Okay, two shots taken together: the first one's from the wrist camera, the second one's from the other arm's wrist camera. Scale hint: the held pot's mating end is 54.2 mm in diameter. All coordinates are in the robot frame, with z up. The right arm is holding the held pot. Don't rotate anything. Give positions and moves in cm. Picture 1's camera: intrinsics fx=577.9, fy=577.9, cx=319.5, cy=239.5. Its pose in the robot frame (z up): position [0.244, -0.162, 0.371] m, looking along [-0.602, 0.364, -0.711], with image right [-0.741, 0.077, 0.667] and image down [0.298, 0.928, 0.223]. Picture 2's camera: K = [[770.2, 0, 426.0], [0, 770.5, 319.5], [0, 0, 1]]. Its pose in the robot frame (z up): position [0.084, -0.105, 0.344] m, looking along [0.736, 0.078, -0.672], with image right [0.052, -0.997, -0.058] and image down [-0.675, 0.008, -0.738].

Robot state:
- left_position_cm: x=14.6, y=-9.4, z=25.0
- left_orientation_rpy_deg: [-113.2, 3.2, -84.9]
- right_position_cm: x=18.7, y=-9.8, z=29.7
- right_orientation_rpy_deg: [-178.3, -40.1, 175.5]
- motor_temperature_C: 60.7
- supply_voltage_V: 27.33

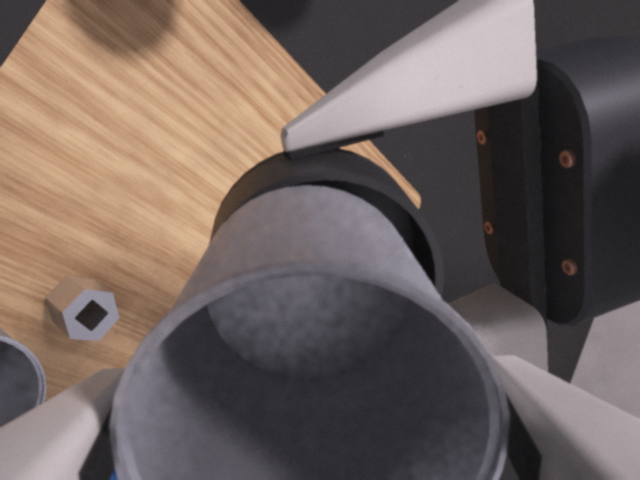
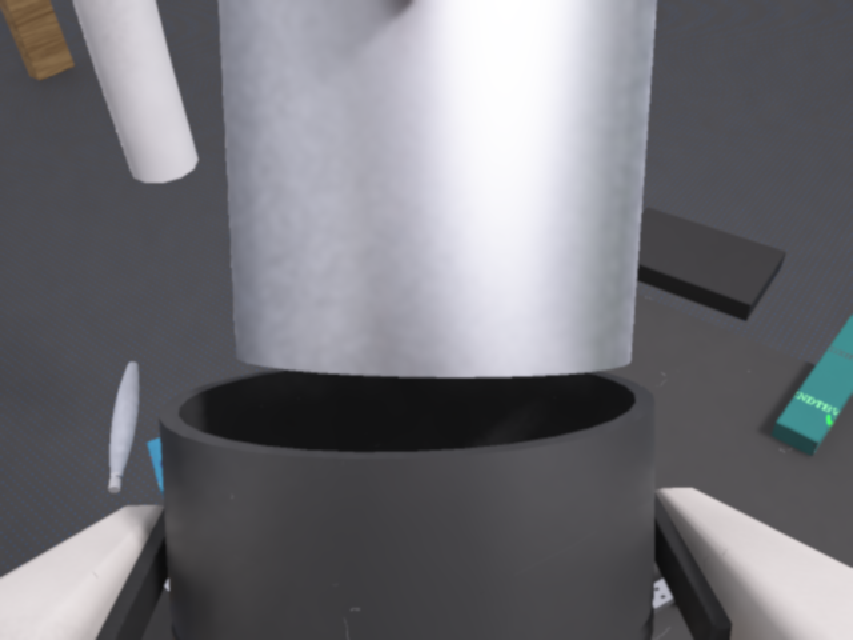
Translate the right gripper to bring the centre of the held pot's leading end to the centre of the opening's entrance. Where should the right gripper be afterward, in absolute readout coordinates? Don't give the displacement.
x=18.0, y=-9.5, z=29.6

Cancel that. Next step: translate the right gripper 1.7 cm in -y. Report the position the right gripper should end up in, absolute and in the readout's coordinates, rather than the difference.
x=18.7, y=-11.5, z=29.7
